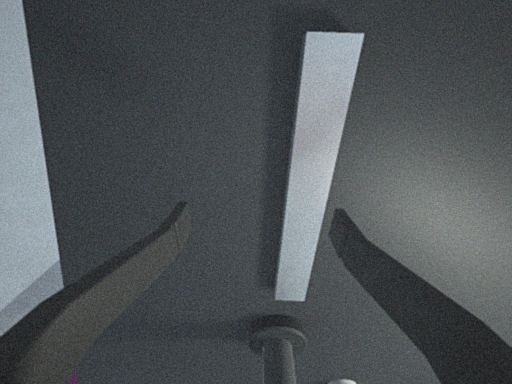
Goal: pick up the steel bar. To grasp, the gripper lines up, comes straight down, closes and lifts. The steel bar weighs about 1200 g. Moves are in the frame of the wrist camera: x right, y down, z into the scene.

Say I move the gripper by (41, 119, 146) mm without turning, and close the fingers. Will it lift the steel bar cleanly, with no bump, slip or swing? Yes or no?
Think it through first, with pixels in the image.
Open fingertips: (256, 293) and (321, 296)
Their height above the table: 7 mm
Way in: clear.
The fingers overlap it by 8 mm from their tips.
Width at the pads: 36 mm
Once gripped, the pads press on it head-on.
Weight: about 1200 g
Center of mass: (303, 206), 134 mm horizontally from the middle of where it's gripped
That's more twist than the pads can resist.
Answer: No

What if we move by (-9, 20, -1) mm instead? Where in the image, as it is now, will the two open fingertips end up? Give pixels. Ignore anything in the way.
(174, 249) and (317, 255)

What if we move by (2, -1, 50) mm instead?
(211, 207) and (311, 212)
